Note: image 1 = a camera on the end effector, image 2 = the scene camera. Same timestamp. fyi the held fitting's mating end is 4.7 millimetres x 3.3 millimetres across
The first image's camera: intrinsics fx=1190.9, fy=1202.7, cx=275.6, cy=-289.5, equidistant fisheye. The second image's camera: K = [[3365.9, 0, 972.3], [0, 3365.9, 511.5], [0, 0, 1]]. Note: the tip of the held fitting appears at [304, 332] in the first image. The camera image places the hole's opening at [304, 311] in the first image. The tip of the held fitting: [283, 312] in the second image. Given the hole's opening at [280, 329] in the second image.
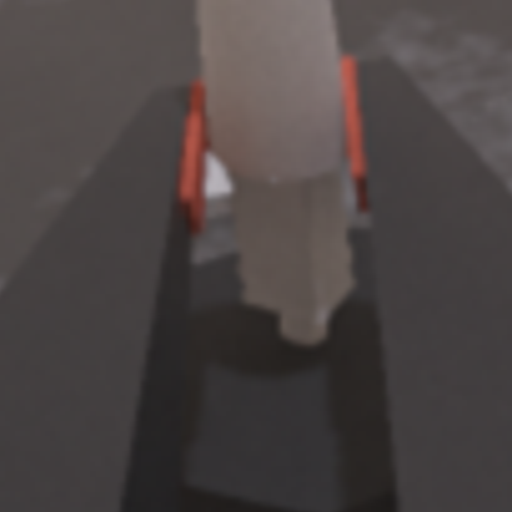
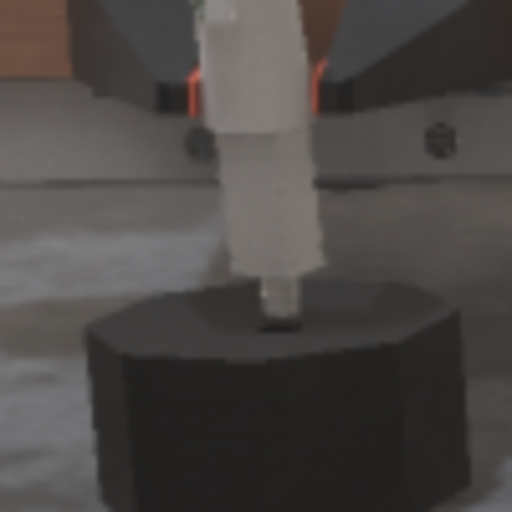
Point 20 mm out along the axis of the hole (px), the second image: [267, 162]
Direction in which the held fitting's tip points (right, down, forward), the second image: [0.05, 0.95, 0.31]

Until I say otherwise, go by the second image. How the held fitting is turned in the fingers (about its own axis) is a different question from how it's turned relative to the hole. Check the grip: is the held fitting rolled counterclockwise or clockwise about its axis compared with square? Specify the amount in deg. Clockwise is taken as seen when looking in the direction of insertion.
Can't tell exactly from this view: somewhere between 39 degrees clockwise and 3 degrees counterclockwise. I'd look again from closer, or from another side.
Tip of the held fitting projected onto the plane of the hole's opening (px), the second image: [283, 320]
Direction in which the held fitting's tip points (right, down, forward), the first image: [0.11, 0.98, 0.18]

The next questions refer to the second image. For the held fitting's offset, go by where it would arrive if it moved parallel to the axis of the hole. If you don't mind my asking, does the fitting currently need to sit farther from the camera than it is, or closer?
closer

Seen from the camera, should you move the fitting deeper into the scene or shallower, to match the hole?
Shallower
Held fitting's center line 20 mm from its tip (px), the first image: [284, 172]
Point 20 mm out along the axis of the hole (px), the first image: [278, 158]
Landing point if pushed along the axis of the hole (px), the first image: [305, 339]

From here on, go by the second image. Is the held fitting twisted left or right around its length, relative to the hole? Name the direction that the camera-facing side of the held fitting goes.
Left
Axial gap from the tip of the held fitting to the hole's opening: 1.0 mm

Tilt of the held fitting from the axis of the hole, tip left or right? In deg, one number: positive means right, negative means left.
2

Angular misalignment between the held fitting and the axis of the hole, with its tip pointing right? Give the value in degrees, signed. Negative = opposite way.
2

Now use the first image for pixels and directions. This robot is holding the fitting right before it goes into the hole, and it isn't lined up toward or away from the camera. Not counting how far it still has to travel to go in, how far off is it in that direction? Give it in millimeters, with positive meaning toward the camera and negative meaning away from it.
+4.5 mm

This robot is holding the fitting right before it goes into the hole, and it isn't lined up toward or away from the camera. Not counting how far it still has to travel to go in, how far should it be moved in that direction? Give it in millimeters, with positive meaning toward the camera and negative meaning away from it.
-4.5 mm
